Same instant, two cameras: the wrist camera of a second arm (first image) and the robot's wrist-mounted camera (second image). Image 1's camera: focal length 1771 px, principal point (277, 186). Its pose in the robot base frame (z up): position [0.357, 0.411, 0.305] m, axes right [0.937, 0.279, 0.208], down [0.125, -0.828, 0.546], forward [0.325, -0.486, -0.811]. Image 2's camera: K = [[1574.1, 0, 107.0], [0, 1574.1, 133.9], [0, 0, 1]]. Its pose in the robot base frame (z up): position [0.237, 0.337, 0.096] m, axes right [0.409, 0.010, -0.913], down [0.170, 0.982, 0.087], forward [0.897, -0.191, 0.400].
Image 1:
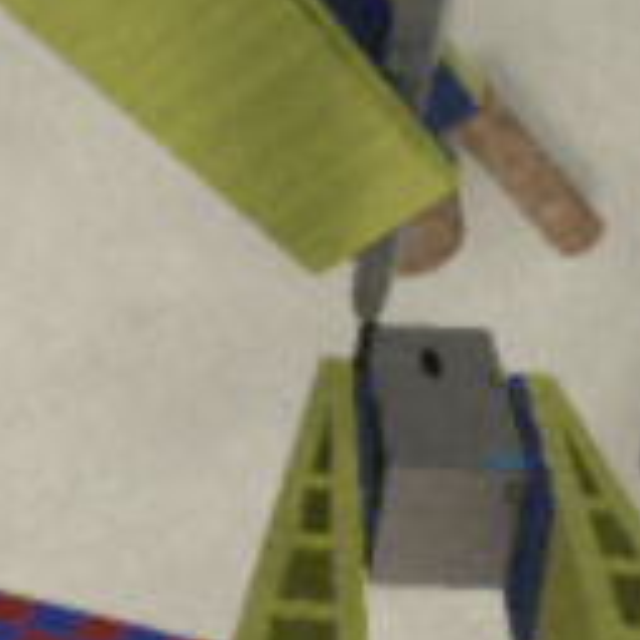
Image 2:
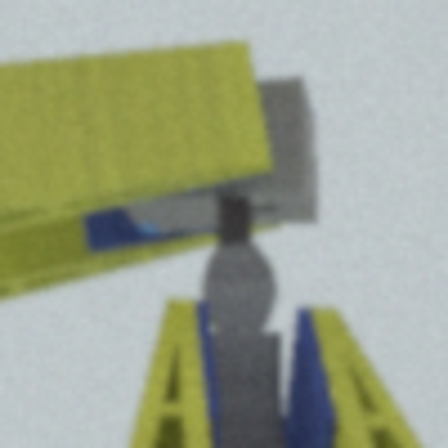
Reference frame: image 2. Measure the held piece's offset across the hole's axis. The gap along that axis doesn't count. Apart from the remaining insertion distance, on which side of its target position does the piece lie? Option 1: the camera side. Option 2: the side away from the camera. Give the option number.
1
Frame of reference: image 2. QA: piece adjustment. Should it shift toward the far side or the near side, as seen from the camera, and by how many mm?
Far side, 7.5 mm
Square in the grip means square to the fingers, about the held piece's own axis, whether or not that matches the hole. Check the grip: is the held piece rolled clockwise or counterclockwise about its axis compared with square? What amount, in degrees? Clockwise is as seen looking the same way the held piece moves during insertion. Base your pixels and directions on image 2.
Unclear from this view: probably between 21° clockwise and 10° counterclockwise. A closer look or another angle would help.
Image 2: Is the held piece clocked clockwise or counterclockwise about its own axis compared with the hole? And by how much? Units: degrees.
Can't tell exactly from this view: somewhere between 24° clockwise and 7° counterclockwise. A closer look or another angle would help.
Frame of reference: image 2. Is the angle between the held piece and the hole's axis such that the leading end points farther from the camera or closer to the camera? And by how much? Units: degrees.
2° closer
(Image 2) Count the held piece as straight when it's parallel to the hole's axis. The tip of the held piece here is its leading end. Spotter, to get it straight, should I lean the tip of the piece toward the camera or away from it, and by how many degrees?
Away from the camera, 2°
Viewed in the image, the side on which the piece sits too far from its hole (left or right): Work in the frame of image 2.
Left
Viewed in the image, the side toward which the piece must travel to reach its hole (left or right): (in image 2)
Right
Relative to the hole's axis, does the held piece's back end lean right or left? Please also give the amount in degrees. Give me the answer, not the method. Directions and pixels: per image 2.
2° right
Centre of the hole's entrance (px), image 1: (430, 362)
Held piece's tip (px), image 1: (361, 362)
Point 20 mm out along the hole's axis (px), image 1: (456, 204)
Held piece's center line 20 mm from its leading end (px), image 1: (390, 199)
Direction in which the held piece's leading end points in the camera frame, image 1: [-0.13, 0.88, 0.46]
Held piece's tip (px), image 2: (233, 196)
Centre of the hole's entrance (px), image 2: (258, 208)
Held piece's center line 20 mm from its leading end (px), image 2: (241, 347)
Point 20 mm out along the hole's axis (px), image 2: (260, 353)
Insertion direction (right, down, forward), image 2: [0.02, -0.93, 0.37]
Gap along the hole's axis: 1.0 mm
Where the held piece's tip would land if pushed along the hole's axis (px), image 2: (233, 189)
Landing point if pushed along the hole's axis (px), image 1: (360, 370)
